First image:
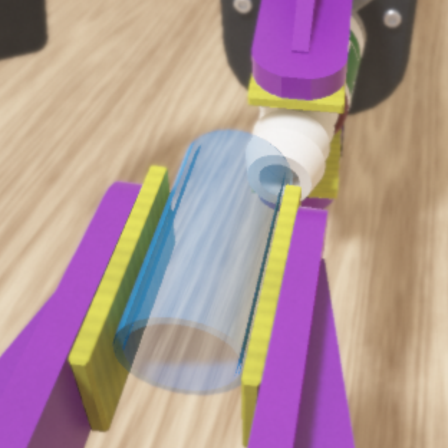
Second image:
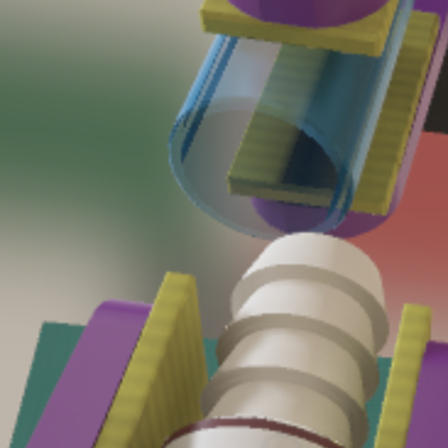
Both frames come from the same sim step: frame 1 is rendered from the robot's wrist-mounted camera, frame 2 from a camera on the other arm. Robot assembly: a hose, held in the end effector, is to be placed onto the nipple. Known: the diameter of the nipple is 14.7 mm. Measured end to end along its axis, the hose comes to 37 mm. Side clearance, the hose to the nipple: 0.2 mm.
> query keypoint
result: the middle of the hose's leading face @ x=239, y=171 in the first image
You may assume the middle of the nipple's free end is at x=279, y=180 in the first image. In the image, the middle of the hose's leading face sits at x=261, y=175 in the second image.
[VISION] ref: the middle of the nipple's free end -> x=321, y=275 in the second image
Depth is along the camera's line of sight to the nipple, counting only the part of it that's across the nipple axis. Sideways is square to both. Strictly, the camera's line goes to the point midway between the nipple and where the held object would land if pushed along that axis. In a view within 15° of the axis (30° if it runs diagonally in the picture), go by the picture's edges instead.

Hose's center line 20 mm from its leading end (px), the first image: x=211, y=261
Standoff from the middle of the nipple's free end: 7 mm
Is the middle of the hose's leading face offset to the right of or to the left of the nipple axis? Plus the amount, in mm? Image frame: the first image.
7 mm left
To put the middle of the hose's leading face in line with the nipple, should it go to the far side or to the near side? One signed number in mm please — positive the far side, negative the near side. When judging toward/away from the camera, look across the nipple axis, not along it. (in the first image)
5
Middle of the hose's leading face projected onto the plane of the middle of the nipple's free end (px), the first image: x=248, y=145
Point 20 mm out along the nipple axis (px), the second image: x=356, y=137
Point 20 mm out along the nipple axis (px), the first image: x=254, y=260
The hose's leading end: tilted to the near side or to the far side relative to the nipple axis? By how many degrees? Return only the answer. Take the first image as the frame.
1° to the near side
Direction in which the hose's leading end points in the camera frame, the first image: [0.04, -0.73, 0.68]
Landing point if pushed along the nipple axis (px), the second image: x=244, y=226
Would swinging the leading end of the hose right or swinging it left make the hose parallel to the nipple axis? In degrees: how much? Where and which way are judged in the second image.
2° right
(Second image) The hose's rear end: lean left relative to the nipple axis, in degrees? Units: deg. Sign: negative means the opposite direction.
-2
